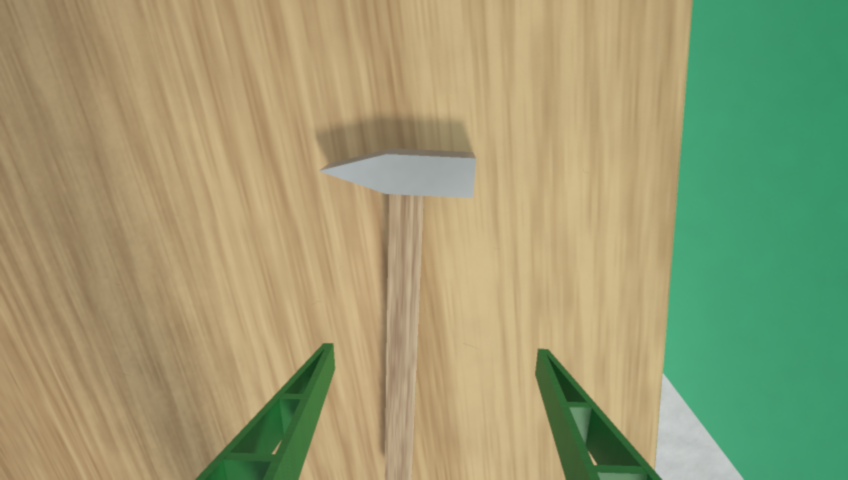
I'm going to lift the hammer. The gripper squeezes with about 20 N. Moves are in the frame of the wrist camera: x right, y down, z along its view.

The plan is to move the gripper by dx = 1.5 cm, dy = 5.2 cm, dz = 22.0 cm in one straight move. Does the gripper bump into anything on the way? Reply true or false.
true
